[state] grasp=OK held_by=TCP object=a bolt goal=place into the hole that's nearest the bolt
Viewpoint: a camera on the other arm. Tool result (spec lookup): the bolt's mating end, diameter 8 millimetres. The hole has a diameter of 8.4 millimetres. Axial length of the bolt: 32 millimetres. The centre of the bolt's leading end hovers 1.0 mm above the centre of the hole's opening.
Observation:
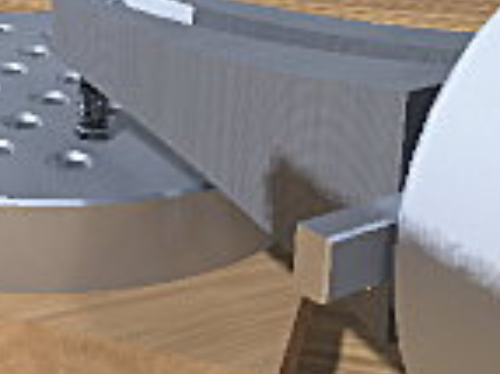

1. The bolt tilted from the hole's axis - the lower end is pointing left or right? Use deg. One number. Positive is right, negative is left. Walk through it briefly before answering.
Lower end at (92, 128)
10 mm back along its center line: (93, 87)
If it were straight, that would be at (93, 87)
The difference has a component of 0.0 px right
At about 4.22 px/mm, that's 0.0 / 4.22 = 0.0 mm
Its back end leans asin(0.0 / 10) = 0° that way
=> 0

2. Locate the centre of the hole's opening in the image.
(95, 133)

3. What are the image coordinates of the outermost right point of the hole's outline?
(113, 134)

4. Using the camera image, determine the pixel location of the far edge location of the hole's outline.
(95, 127)

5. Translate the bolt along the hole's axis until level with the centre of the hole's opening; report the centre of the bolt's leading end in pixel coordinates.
(92, 132)
